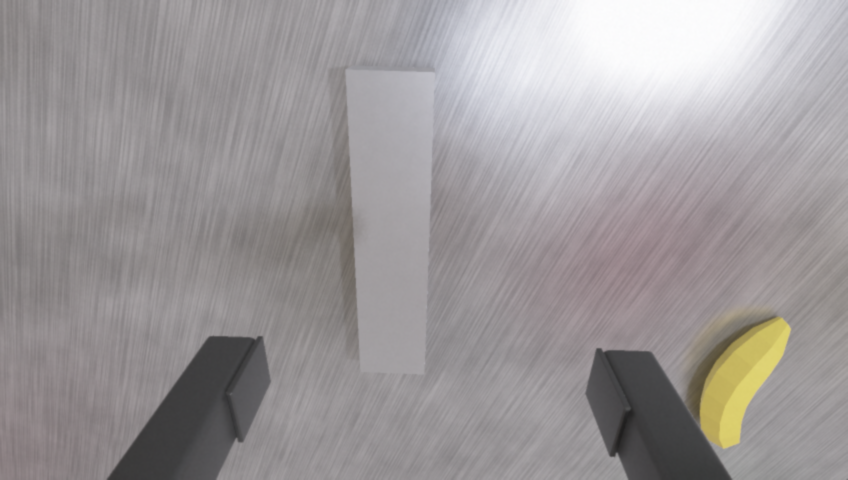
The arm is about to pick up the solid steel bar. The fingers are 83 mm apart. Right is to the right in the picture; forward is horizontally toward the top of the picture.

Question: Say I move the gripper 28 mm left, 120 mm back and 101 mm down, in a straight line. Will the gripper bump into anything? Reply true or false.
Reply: false

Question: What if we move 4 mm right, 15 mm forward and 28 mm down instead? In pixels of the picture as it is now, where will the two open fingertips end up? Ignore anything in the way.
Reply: (303, 254) and (582, 263)

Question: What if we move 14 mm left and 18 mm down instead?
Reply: (240, 316) and (522, 326)

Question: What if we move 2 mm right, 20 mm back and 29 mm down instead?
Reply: (310, 345) and (558, 354)

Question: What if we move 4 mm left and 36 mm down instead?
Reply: (293, 283) and (545, 291)
